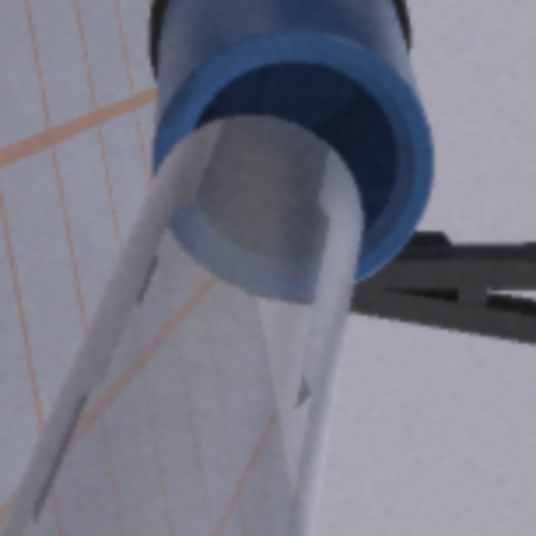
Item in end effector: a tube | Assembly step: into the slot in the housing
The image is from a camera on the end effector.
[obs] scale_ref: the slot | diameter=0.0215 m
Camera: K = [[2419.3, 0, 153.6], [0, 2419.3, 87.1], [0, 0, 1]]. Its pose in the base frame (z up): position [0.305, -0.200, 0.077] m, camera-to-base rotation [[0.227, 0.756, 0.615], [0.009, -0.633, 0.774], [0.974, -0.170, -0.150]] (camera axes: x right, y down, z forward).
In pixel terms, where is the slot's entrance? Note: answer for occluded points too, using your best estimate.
[293, 166]
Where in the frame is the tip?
[255, 215]
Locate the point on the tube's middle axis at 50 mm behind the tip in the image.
[195, 418]
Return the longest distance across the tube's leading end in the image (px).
193 px
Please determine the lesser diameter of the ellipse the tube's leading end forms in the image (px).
181 px
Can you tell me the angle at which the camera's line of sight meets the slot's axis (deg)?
18°
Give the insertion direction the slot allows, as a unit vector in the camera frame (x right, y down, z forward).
[0.02, -0.28, 0.96]
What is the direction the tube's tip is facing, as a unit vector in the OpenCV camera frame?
[0.13, -0.26, 0.96]
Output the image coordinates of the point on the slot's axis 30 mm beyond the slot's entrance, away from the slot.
[304, 271]
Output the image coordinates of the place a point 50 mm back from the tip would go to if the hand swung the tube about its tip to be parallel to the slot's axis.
[267, 429]
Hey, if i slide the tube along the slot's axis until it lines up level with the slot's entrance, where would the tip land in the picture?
[253, 175]
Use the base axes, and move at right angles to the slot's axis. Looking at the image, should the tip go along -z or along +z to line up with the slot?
+z
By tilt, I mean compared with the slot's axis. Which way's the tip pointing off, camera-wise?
Away from the camera.
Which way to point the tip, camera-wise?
Toward the camera.
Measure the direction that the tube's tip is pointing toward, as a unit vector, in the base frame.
[0.42, 0.91, 0.03]
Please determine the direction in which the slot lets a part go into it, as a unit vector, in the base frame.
[0.38, 0.92, -0.08]
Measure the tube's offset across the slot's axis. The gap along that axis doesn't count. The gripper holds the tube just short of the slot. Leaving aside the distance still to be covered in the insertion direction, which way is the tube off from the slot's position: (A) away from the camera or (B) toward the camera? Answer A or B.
A
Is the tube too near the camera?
No
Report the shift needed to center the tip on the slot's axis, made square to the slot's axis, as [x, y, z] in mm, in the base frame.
[0.0, 0.3, 4.2]
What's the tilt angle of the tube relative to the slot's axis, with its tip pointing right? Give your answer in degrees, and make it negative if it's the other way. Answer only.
6
